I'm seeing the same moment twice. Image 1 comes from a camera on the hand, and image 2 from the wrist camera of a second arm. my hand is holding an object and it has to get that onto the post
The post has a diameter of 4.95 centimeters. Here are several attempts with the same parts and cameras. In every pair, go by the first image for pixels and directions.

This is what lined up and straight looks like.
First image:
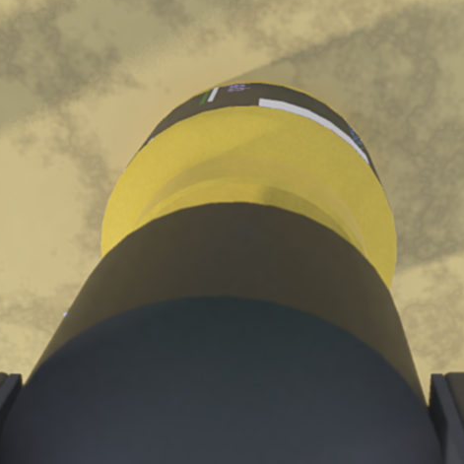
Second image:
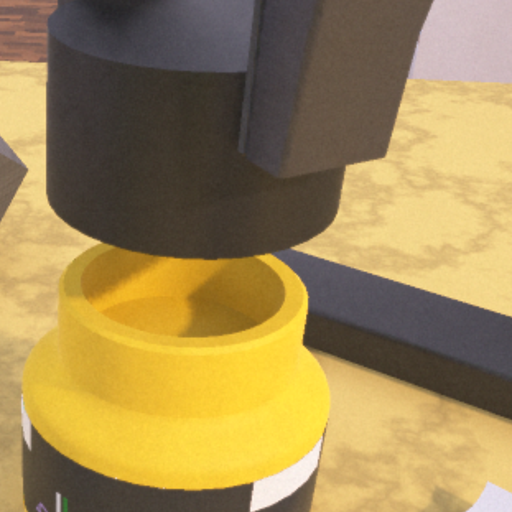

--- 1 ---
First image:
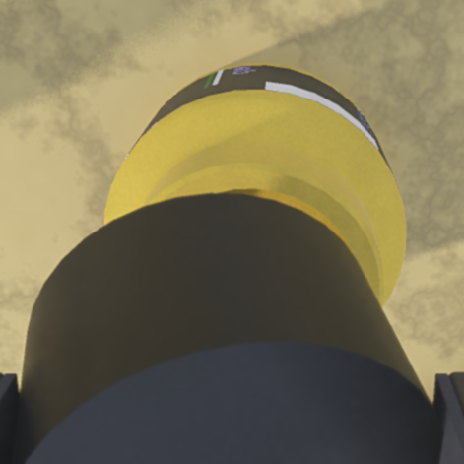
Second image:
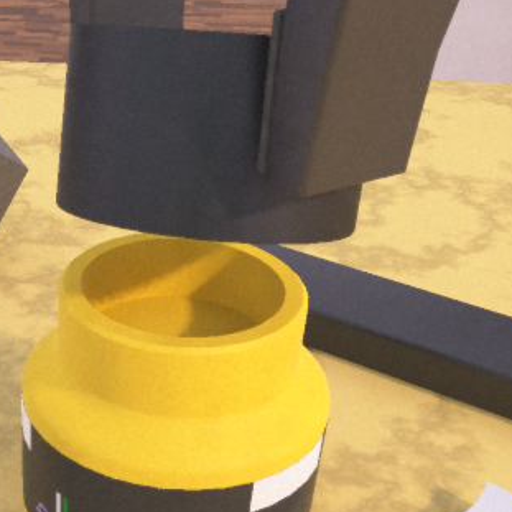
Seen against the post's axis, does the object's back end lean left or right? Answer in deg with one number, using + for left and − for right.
-14
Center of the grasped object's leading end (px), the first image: (206, 339)

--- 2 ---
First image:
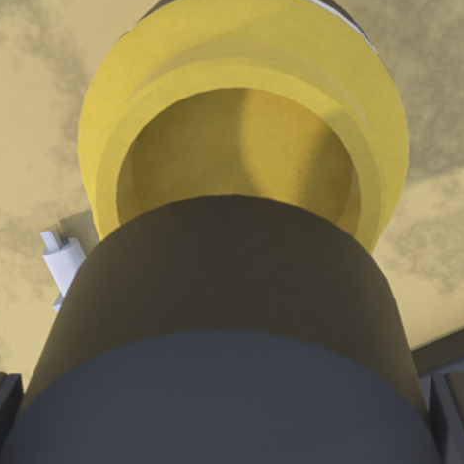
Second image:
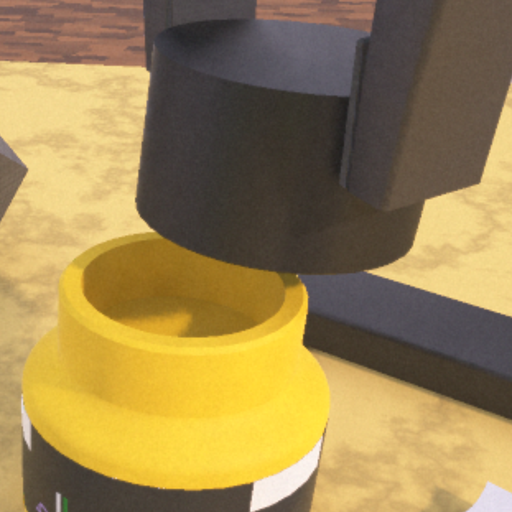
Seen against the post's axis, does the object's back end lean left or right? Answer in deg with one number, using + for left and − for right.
-1
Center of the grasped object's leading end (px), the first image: (231, 343)
